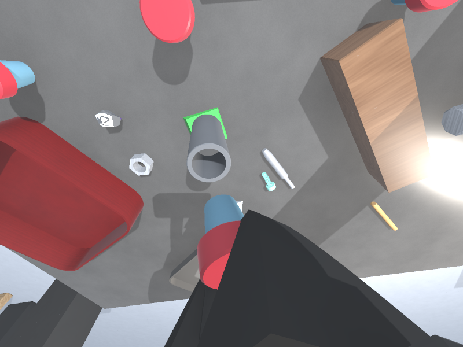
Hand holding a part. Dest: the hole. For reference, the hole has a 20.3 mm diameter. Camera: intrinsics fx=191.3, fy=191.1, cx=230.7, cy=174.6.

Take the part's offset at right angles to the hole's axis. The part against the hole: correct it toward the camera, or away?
toward the camera

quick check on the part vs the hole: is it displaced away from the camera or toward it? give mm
away from the camera, 10 mm

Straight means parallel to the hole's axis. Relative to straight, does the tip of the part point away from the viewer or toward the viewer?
toward

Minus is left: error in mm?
4 mm

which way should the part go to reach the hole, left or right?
left

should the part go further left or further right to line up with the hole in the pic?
further left

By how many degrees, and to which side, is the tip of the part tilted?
7° to the left
